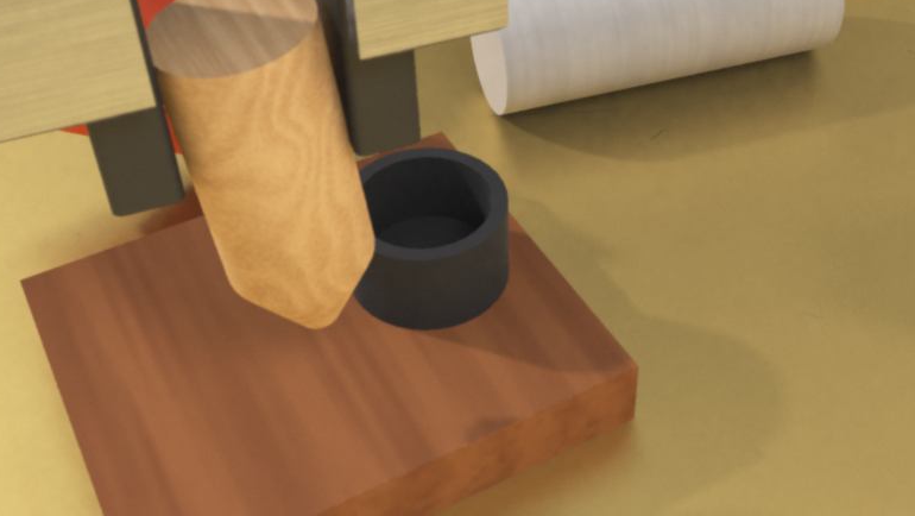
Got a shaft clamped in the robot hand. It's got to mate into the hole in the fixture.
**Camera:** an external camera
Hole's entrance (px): (424, 201)
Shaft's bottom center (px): (319, 312)
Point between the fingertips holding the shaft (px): (260, 143)
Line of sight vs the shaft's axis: 44.4 degrees
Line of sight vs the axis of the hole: 48.3 degrees
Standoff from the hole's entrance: 0.5 mm
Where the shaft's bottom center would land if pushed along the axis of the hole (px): (319, 314)
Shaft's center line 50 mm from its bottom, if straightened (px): (275, 48)
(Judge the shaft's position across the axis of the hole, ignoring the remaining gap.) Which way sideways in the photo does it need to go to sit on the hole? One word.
right
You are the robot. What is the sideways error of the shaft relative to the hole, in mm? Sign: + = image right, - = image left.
-19.1 mm
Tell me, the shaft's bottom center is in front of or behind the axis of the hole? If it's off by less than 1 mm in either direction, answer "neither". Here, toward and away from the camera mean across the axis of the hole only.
In front
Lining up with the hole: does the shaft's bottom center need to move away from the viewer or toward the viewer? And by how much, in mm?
Away, 23.6 mm
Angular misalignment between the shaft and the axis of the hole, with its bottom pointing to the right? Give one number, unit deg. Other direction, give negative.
5.4
